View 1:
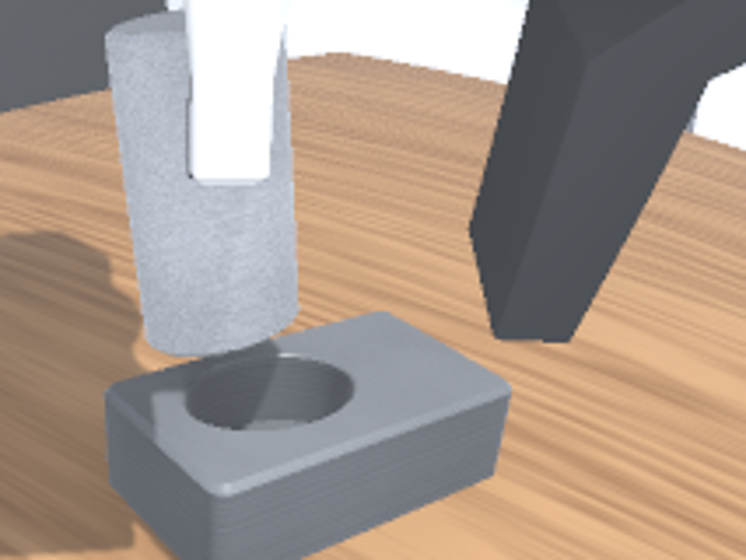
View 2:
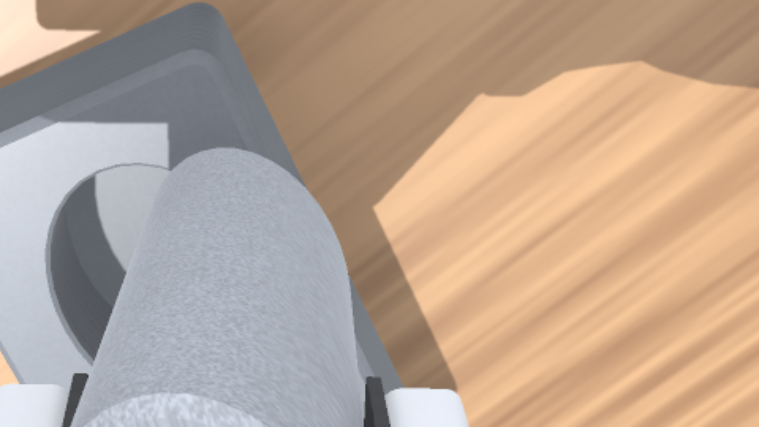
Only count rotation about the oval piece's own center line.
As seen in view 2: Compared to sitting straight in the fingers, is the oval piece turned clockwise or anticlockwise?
anticlockwise
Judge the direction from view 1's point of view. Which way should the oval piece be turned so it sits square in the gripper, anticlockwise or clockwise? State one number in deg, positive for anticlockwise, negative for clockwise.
-21
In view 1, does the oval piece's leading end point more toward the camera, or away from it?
away
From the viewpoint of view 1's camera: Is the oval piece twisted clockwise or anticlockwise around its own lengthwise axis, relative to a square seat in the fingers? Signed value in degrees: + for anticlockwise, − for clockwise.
21
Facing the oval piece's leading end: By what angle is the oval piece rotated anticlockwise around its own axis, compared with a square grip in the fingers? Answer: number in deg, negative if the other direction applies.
-21
